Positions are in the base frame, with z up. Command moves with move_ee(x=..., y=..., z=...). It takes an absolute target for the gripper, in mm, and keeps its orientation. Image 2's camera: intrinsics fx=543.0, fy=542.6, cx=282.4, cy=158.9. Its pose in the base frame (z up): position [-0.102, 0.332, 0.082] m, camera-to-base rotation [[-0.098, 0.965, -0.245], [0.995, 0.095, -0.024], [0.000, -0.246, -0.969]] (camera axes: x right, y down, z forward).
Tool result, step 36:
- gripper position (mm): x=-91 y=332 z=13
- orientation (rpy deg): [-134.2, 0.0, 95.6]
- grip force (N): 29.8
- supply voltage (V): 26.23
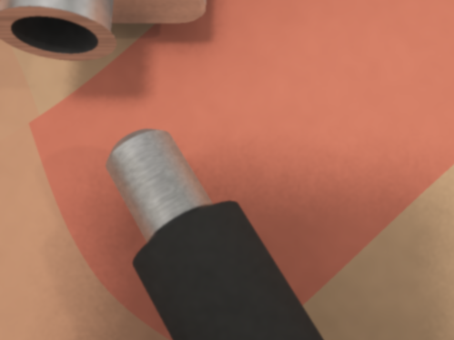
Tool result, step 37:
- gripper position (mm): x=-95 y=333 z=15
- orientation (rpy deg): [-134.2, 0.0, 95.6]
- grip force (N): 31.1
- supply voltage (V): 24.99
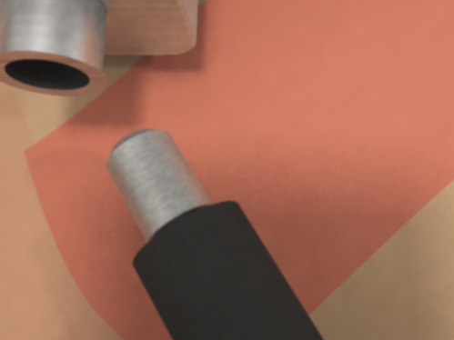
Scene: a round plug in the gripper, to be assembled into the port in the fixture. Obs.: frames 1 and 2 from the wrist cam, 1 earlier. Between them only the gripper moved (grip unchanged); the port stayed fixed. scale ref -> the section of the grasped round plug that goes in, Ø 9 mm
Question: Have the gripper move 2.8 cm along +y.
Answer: move_ee(x=-95, y=361, z=15)
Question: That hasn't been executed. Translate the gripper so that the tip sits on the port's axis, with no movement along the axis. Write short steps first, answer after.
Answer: Now at x=-95 y=333 z=15
Move by x=1 y=-9 z=6
x: -95 + 1 = -94
y: 333 - 9 = 324
z: 15 + 6 = 21
Final answer: move_ee(x=-94, y=324, z=21)
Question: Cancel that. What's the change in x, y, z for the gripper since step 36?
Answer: x=-4 y=1 z=2
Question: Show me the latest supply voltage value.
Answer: 24.99 V
